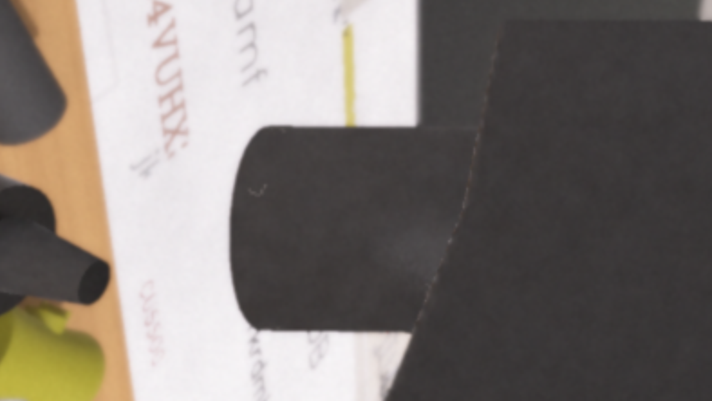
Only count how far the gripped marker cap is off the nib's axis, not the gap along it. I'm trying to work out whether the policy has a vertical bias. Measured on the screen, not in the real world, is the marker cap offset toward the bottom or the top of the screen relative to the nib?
Top
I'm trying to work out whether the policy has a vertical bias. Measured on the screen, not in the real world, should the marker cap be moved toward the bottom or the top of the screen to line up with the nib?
Bottom
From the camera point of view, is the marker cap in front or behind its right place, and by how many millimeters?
Behind, 4 mm
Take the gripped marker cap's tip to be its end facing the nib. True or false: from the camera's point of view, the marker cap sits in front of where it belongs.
False
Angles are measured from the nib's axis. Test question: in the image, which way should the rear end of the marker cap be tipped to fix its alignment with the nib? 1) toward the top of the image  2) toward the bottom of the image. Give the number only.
2
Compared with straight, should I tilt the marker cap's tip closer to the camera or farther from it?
Farther from the camera.
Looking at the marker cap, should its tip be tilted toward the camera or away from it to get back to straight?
away
